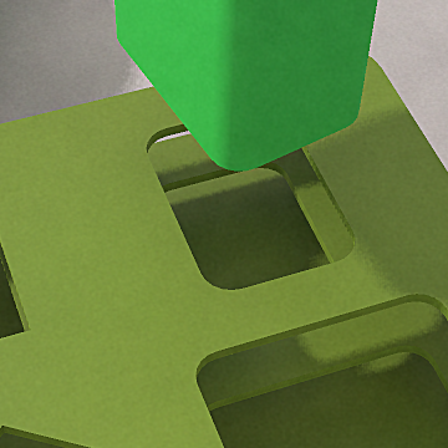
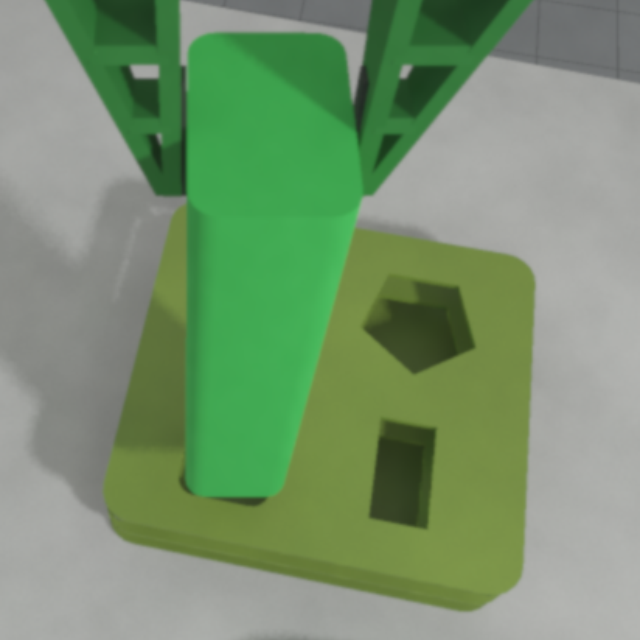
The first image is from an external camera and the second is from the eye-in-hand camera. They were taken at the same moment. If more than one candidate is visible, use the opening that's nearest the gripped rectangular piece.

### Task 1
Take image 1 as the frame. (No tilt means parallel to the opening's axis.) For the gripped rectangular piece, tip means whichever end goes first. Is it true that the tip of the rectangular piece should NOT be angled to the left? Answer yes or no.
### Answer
yes

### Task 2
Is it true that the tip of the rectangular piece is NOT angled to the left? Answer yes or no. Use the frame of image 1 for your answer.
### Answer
no

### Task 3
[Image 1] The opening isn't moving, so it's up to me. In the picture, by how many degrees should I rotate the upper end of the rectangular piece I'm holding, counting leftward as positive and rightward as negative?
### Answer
2°

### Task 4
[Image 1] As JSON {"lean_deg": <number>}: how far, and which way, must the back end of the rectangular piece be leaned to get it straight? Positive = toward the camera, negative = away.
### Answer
{"lean_deg": -2}

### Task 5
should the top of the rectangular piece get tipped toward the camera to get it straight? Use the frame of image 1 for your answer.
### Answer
no

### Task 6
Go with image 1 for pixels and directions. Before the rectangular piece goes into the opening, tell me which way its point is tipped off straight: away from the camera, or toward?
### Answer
Away

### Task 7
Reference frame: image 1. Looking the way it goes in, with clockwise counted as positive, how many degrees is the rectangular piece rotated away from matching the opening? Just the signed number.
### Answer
-12

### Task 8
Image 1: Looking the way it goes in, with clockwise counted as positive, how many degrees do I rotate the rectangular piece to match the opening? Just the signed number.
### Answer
+12

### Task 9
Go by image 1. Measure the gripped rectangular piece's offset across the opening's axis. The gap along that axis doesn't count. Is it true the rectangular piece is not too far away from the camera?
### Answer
No

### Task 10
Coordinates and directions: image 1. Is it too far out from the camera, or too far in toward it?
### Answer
Too far out from the camera, 5.4 mm.

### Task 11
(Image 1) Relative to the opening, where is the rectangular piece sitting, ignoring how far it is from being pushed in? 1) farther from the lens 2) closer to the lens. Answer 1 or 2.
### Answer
1

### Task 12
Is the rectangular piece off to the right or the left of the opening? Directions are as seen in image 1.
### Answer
It's off to the left.

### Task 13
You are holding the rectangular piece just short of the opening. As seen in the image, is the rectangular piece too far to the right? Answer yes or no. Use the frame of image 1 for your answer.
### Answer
No

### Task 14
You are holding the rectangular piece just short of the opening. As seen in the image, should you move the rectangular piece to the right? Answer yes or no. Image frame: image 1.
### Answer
Yes
